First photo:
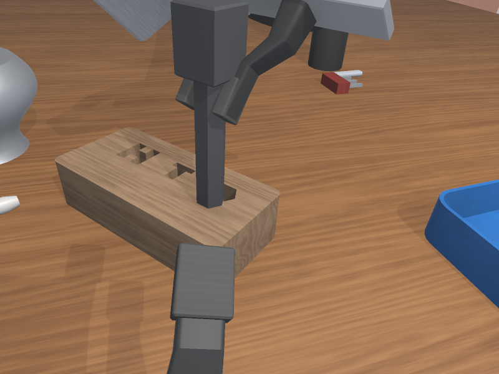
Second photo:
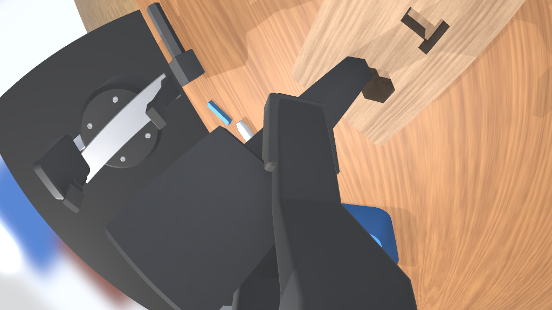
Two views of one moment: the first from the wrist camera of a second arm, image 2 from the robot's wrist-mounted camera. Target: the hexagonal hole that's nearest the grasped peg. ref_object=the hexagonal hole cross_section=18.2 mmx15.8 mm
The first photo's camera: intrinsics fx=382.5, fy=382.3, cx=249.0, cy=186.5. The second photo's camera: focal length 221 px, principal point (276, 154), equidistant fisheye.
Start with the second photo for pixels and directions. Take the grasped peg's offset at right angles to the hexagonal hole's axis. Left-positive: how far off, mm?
10 mm
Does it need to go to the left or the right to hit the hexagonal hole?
right
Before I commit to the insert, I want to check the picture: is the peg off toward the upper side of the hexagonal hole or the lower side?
It's off toward the upper side in the picture.
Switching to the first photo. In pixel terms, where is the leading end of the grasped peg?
(210, 199)
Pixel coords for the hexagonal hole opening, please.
(221, 192)
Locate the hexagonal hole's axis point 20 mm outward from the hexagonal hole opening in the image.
(222, 162)
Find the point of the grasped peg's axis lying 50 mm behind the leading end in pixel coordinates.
(210, 114)
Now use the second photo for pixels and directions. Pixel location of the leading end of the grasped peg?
(355, 72)
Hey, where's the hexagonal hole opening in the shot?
(375, 85)
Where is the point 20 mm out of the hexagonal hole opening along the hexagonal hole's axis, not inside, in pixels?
(362, 105)
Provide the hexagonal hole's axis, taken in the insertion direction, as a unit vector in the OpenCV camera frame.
[0.58, -0.61, 0.54]
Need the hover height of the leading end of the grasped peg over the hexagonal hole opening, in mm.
1 mm
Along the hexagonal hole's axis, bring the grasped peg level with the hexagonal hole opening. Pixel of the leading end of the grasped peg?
(356, 71)
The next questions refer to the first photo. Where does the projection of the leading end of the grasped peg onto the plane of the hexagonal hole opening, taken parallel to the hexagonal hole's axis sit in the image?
(210, 201)
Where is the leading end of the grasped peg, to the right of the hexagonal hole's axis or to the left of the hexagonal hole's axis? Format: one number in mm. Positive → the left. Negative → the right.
+6
